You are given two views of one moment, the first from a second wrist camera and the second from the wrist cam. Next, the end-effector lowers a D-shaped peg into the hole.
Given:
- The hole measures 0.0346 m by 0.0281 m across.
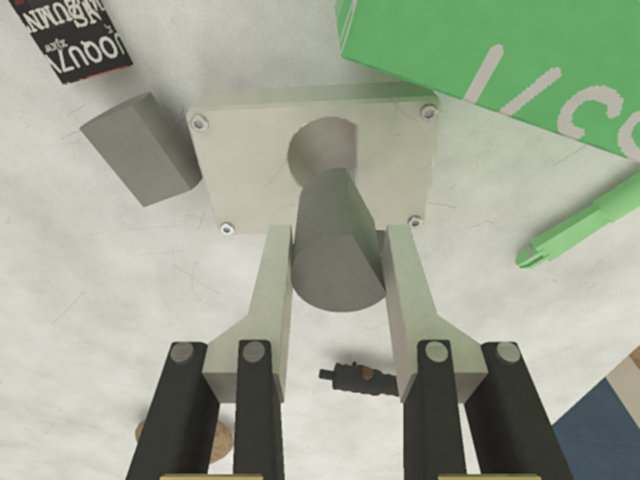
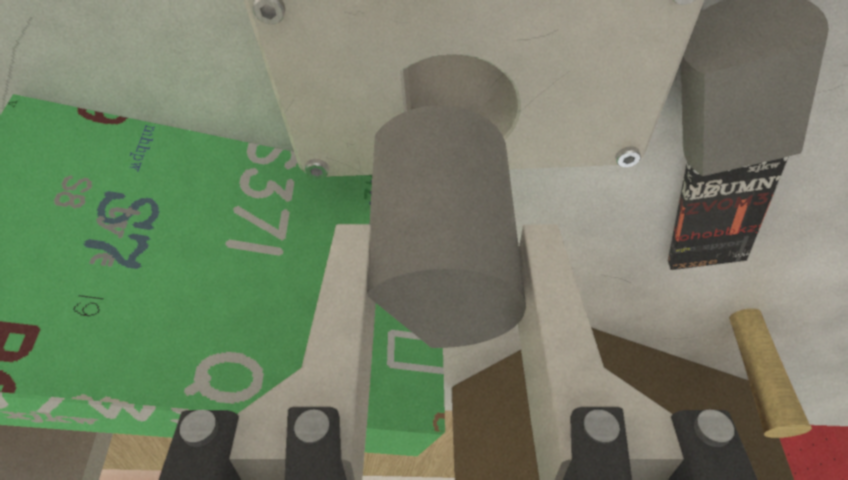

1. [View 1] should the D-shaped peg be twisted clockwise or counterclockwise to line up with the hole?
clockwise
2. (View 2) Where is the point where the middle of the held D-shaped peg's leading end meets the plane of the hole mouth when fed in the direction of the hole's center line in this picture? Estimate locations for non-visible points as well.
(435,90)
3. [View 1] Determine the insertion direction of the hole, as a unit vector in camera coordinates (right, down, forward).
[0.01, -0.61, 0.80]
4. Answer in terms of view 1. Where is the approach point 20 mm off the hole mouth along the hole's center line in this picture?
(330,184)
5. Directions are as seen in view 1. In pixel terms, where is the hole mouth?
(329,160)
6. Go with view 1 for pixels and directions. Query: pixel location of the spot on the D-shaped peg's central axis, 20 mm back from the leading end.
(341,238)
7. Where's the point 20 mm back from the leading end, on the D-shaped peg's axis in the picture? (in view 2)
(439,231)
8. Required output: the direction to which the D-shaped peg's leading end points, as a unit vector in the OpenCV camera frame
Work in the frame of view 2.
[-0.01, -0.82, 0.57]
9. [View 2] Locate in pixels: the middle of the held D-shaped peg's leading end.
(437,157)
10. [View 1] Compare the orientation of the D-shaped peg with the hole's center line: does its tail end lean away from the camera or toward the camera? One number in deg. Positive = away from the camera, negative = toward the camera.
0.0
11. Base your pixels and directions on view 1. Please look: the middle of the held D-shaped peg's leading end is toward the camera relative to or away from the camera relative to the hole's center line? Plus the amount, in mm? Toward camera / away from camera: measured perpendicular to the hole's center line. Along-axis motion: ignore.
7.5 mm away
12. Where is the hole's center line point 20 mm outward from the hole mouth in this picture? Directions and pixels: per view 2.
(452,172)
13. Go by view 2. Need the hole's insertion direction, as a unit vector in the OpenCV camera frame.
[-0.01, -0.82, 0.57]
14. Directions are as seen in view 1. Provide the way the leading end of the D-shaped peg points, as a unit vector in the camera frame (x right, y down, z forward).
[0.01, -0.61, 0.80]
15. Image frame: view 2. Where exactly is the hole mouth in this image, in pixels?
(449,113)
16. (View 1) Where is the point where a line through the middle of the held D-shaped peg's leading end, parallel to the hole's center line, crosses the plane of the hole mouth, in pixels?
(338,176)
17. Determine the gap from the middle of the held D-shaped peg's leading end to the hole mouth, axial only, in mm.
22.1
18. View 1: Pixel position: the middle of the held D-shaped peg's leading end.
(339,204)
